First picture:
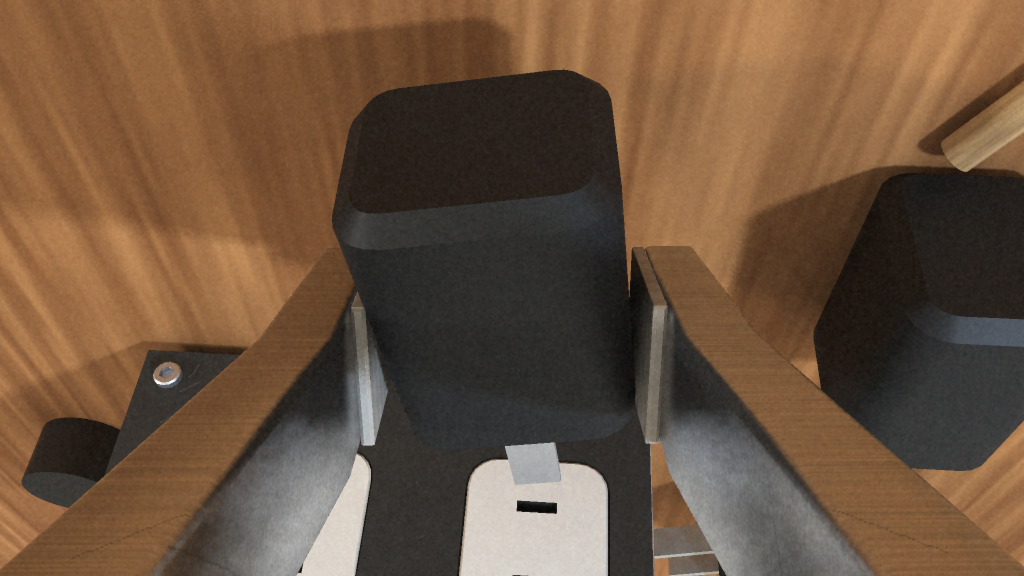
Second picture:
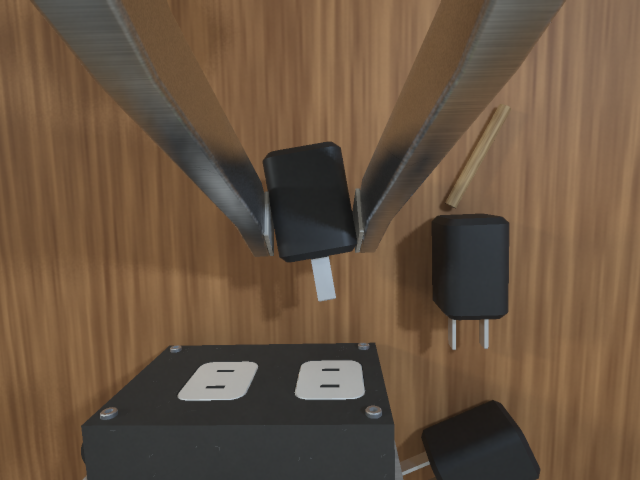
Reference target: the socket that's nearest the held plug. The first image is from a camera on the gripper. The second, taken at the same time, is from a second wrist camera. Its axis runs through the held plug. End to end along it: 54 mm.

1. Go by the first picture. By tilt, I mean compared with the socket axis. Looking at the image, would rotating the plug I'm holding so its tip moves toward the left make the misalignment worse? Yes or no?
No

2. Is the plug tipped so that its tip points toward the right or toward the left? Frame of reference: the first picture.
Its tip points toward the right.

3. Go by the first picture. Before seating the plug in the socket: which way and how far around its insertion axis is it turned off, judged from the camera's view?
counterclockwise 4°

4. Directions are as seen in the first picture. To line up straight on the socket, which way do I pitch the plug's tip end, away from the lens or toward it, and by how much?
Away from the lens, 6°

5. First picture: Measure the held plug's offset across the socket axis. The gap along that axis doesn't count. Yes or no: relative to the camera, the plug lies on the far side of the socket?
Yes

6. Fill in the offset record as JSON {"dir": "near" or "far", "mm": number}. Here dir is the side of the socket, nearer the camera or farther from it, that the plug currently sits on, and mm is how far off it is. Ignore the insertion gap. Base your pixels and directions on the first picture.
{"dir": "far", "mm": 4}
